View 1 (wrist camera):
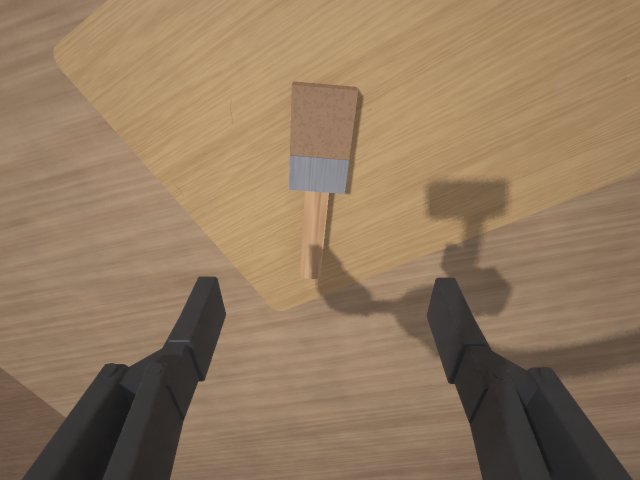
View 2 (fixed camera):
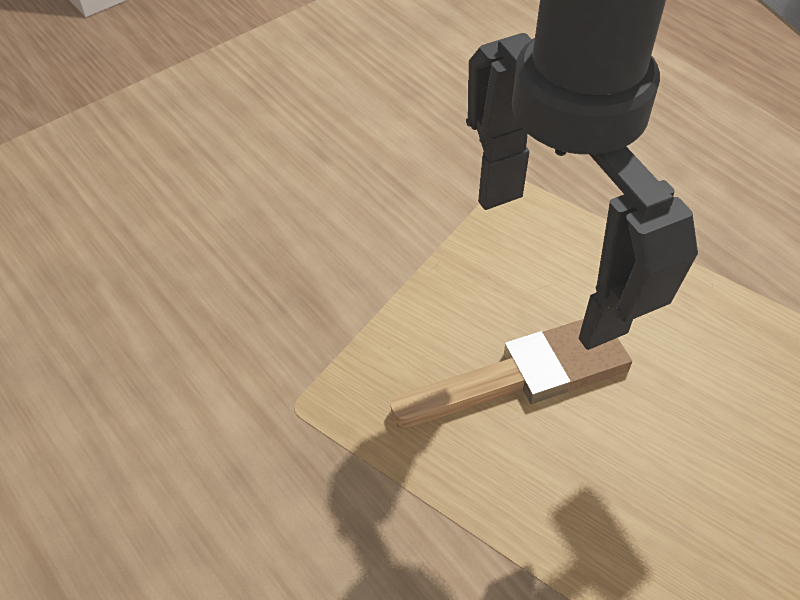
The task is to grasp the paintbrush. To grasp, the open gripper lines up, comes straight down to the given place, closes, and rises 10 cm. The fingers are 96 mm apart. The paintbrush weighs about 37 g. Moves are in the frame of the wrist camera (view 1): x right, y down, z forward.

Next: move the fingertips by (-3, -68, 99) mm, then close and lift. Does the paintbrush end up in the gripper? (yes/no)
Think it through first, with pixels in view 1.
Open fingertips: (256, 185) and (382, 185)
Their height above the table: 4 mm
Way in: clear.
The fingers overlap it by 9 mm from their tips.
Width at the pads: 41 mm
Once gripped, the pads press on it head-on.
Weight: about 37 g
Center of mass: (317, 181), 3 mm horizontally from the middle of where it's gripped
The pads can hold that.
Answer: yes

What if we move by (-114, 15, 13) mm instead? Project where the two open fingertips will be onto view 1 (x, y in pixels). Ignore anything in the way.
(2, 322) and (192, 324)

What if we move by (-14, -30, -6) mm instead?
(188, 231) and (404, 232)

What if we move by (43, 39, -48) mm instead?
(312, 442) and (616, 446)

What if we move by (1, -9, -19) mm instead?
(212, 281) and (450, 282)

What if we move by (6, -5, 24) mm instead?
(246, 280) and (426, 281)

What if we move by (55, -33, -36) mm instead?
(346, 221) and (619, 222)

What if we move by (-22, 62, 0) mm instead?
(174, 430) and (381, 432)
